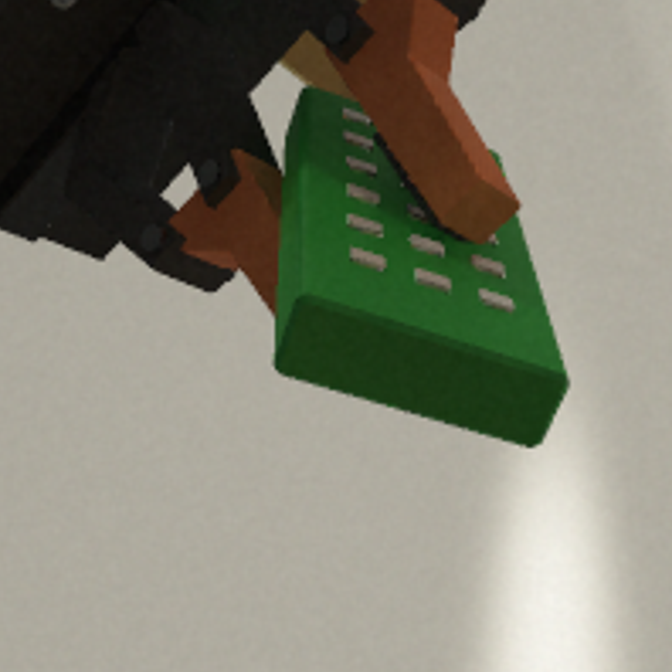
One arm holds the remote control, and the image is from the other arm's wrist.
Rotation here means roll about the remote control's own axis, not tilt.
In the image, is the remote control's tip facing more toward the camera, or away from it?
toward
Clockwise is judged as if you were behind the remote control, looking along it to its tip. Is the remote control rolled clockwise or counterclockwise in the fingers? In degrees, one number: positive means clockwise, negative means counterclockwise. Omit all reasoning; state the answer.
23
